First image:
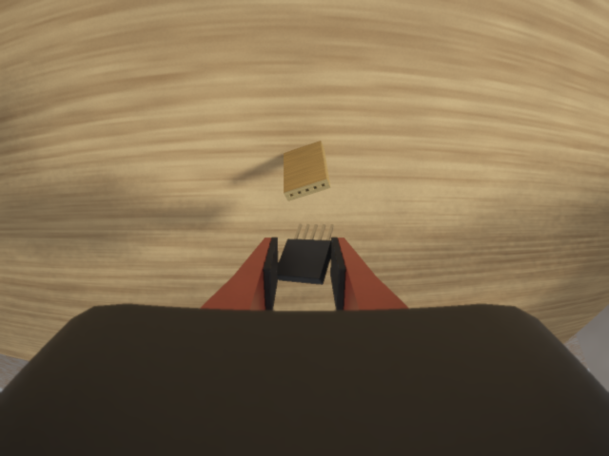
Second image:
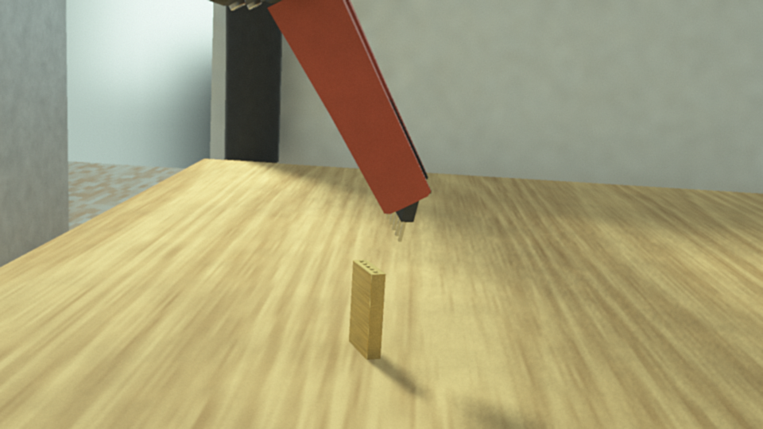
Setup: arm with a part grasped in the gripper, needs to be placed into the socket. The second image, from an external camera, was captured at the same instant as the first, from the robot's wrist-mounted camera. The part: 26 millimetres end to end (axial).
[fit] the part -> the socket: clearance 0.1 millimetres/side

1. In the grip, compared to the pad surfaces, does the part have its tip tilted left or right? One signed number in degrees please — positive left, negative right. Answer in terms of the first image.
-16
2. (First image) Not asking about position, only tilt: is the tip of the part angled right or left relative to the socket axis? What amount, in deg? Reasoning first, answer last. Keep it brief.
Tip at (316, 224)
20 mm back along its center line: (302, 266)
If it were straight, that would be at (320, 264)
The difference has a component of 18.1 px left
At about 2.7 px/mm, that's 18.1 / 2.7 = 6.7 mm
Its rear end leans asin(6.7 / 20) = 20° that way, so its tip points right
Answer: 20° right
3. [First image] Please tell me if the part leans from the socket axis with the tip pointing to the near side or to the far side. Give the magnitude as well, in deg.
7° to the near side
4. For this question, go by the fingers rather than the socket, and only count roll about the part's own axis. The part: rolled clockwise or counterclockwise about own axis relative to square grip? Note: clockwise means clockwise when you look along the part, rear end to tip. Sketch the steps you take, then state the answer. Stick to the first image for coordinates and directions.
Across its tip, its midline runs from (299, 224) to (333, 225)
Square in the fingers, that would run from (298, 220) to (334, 229)
So it's rolled about 20° counterclockwise
Answer: counterclockwise
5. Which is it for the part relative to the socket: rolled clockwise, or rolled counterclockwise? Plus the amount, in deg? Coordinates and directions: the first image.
1° clockwise
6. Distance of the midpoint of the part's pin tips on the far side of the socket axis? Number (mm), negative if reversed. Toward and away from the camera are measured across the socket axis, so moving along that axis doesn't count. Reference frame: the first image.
7.8
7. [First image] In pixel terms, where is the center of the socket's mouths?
(307, 190)
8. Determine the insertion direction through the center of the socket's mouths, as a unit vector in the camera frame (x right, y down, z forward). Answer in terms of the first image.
[-0.05, -0.73, 0.69]
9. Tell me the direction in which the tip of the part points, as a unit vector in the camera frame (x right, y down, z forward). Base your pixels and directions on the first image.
[0.28, -0.79, 0.55]
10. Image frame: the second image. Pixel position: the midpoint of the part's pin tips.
(393, 229)
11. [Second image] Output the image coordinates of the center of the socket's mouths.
(368, 266)
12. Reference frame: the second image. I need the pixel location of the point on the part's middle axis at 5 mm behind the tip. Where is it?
(396, 217)
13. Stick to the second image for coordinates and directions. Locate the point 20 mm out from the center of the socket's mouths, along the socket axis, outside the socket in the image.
(372, 208)
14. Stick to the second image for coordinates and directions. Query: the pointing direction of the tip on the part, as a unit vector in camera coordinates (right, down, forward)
[-0.20, 0.85, 0.50]
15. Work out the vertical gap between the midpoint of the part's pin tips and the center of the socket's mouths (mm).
12.7
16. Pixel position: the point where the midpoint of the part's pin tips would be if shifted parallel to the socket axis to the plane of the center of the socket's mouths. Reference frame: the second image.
(391, 265)
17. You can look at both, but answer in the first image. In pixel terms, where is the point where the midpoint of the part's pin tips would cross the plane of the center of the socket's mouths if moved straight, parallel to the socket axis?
(314, 203)
